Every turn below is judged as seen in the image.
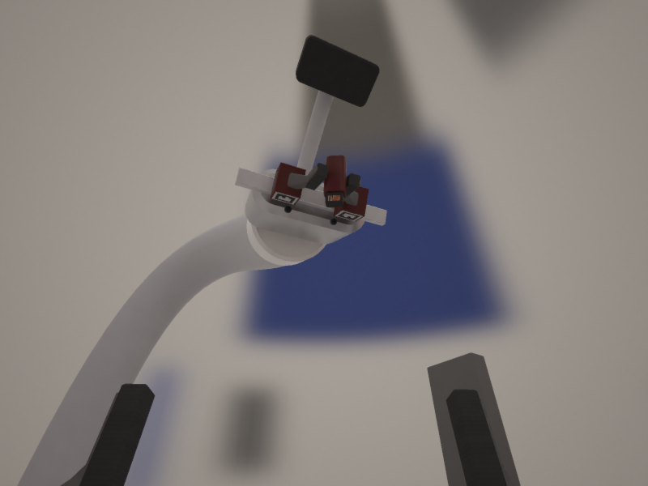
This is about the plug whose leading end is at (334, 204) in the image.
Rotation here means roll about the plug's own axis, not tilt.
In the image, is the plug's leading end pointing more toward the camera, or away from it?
toward
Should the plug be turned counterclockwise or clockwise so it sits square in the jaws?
clockwise
